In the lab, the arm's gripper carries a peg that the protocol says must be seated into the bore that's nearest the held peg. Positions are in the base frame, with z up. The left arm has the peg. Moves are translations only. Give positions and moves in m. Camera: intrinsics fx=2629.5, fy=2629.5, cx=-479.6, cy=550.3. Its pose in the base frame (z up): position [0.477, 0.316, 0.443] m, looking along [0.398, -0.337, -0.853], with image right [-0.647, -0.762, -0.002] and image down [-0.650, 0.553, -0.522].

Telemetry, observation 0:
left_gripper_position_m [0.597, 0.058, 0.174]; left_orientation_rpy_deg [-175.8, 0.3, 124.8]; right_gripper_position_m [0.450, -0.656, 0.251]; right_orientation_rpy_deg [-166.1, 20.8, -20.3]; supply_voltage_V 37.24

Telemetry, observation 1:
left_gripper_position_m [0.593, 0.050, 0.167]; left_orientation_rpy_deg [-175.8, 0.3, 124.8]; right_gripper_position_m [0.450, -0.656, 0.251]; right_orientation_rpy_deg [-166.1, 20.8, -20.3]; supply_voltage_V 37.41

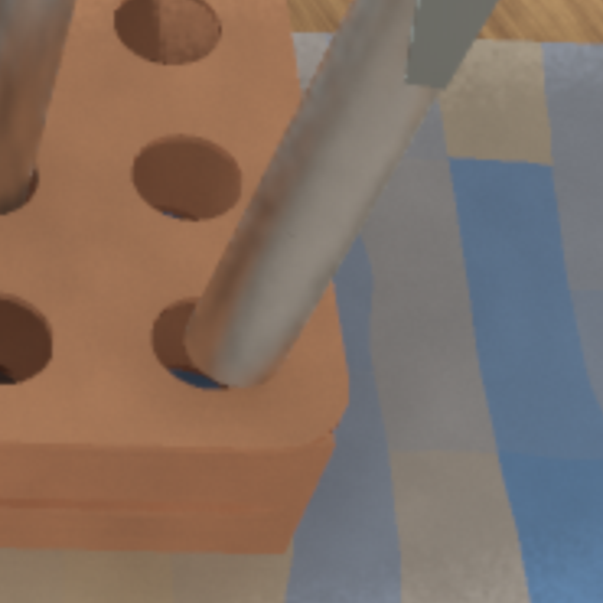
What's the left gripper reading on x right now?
0.593 m
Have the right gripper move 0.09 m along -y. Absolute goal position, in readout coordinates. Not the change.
[0.450, -0.746, 0.251]
